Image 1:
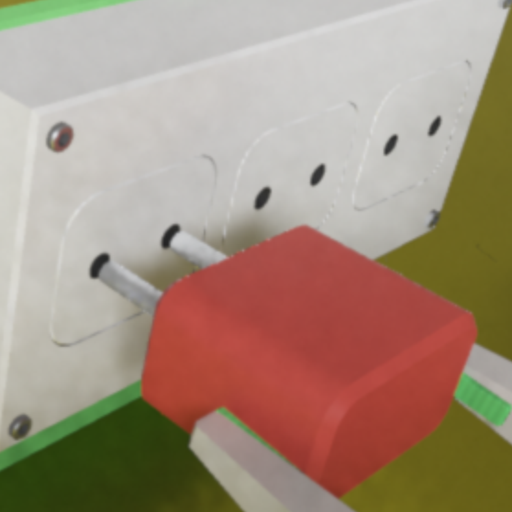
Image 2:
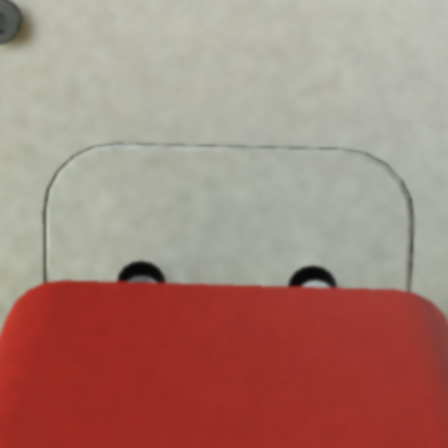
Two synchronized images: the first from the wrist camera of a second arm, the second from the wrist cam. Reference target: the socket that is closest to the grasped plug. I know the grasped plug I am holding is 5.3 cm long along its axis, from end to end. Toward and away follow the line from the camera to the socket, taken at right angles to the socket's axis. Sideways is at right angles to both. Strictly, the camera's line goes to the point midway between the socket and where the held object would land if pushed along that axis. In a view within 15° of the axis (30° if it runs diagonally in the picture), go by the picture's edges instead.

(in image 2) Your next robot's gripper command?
It's lined up and straight, so guide it straight in.
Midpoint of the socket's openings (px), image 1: [136, 250]
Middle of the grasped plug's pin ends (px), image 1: [142, 254]
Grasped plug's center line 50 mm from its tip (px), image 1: [381, 407]
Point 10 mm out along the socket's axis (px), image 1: [177, 276]
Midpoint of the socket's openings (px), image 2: [226, 286]
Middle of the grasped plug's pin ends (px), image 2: [228, 294]
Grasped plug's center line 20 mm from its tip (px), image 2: [226, 406]
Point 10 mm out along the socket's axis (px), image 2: [225, 335]
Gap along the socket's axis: 1.4 mm
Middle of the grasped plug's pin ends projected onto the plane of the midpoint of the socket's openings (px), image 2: [228, 288]
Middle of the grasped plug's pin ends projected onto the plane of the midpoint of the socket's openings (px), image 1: [136, 251]
